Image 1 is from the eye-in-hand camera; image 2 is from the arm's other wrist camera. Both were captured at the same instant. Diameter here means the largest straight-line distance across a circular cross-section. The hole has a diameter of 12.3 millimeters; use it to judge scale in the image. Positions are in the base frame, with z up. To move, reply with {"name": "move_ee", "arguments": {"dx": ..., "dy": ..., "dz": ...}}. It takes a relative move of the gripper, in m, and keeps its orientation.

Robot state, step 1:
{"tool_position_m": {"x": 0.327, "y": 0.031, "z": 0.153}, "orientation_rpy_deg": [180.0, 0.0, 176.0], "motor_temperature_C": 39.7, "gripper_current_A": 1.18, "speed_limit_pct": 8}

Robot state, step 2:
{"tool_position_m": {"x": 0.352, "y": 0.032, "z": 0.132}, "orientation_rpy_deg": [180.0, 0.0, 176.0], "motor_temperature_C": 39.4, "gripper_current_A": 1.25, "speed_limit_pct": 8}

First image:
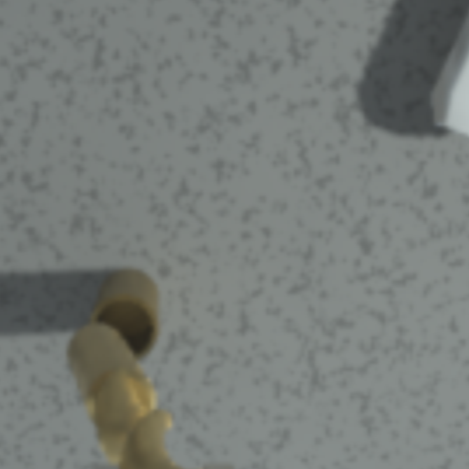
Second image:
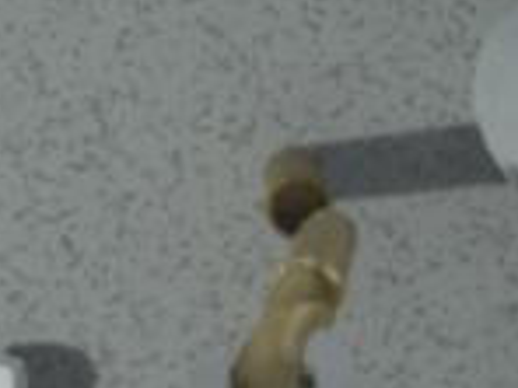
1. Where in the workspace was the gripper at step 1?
{"x": 0.327, "y": 0.031, "z": 0.153}
